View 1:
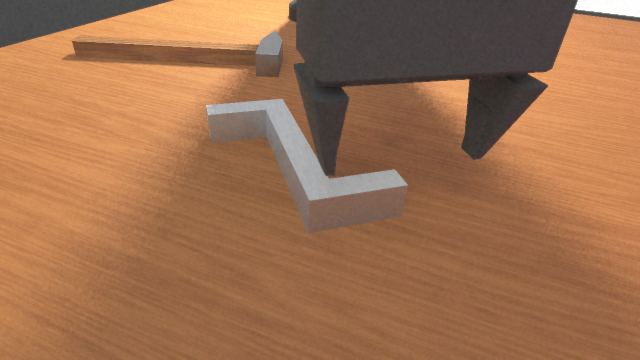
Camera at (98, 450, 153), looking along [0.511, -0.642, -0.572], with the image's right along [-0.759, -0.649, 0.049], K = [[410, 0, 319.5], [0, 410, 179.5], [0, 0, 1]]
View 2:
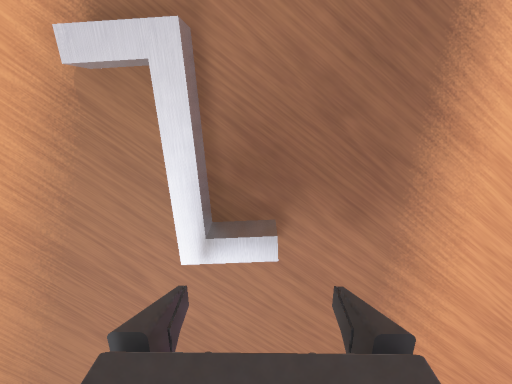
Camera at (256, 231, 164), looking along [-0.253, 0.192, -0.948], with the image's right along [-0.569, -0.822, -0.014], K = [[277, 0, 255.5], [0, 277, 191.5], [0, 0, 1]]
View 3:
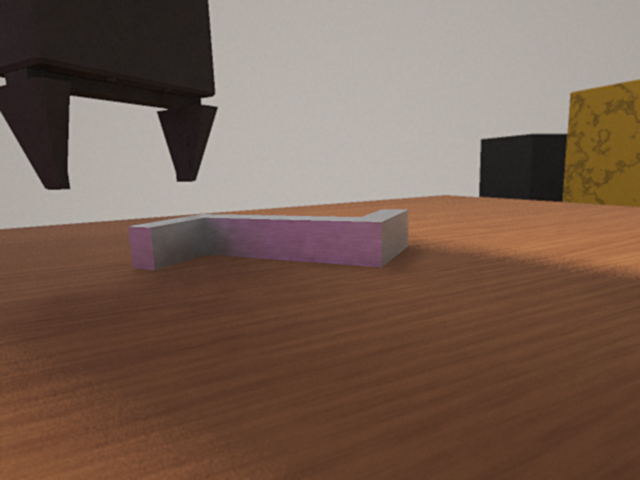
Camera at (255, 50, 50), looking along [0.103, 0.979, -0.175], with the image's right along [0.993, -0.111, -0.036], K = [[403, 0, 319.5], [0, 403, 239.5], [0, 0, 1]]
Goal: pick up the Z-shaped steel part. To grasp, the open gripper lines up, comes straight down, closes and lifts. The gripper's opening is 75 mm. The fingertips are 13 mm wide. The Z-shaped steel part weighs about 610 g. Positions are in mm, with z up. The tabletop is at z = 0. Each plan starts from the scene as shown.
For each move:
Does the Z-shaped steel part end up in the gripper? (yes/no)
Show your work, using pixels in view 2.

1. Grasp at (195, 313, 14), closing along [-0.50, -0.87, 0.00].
Open fingertips: (147, 266) and (266, 259)
Their height above the table: 14 mm
Way in: a finger hits the Z-shaped steel part at (267, 261).
Answer: no

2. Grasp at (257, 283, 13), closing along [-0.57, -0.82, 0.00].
Open fingertips: (114, 154) and (249, 154)
Their height above the table: 13 mm
Way in: clear.
The fingers overlap it by 10 mm from their tips.
Width at the pads: 17 mm
Once gripped, the pads press on it head-on.
Weight: about 610 g
Center of mass: (185, 153), 0 mm horizontally from the middle of where it's gripped
The pads can hold that.
Answer: yes

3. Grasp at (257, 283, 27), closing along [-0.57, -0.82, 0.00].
Open fingertips: (98, 160) and (247, 159)
Their height above the table: 27 mm
Way in: clear.
Between the pads: nothing. They close 5 mm short of it.
Answer: no
